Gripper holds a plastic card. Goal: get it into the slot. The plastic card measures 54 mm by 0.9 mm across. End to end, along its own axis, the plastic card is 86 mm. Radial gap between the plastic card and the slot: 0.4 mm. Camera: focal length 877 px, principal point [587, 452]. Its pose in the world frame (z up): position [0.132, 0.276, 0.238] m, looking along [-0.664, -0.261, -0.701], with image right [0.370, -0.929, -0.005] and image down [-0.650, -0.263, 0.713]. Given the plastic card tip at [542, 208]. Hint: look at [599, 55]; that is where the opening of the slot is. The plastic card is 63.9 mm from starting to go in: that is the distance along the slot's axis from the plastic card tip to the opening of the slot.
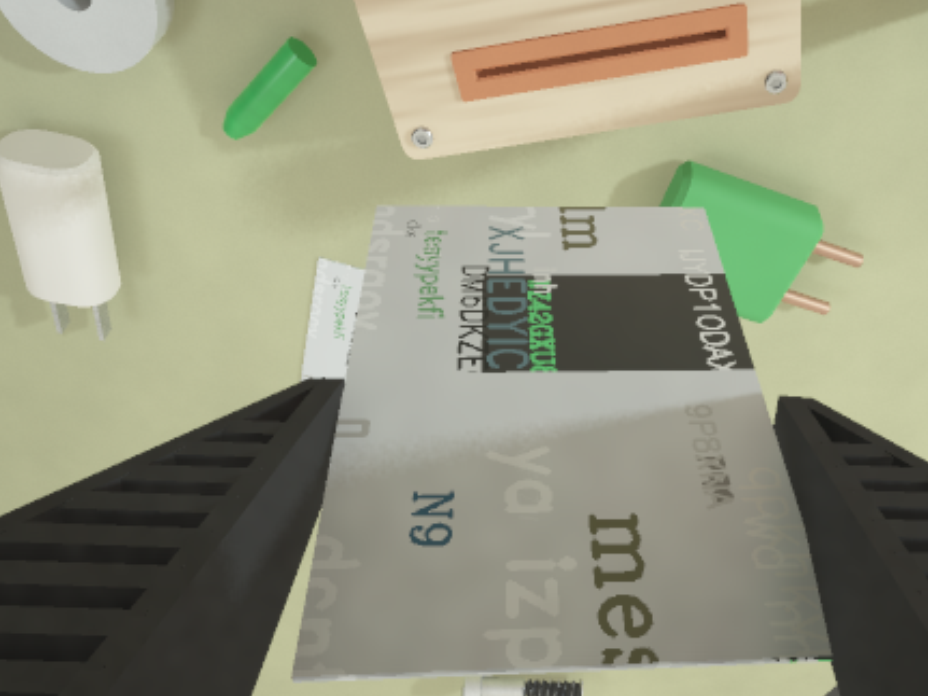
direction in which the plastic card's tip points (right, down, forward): [-0.07, -0.72, 0.69]
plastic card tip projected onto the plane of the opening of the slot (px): [554, 55]
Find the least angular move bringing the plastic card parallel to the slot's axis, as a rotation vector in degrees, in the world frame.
[-4, -1, 0]
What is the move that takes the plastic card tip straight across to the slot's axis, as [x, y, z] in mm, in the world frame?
[3.6, -8.9, 0.0]
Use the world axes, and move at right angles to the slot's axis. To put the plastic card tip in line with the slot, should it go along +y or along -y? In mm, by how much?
8.9 mm -y
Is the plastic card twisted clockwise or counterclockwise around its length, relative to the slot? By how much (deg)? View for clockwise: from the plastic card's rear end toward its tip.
12.0 degrees clockwise
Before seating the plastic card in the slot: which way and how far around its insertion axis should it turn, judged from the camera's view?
counterclockwise 12.0°
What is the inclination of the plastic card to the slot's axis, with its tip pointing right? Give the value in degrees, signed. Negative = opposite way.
-4.4
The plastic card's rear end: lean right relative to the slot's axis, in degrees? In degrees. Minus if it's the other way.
4.4
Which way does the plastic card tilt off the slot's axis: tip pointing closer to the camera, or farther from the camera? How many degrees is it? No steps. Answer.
0.2 degrees closer
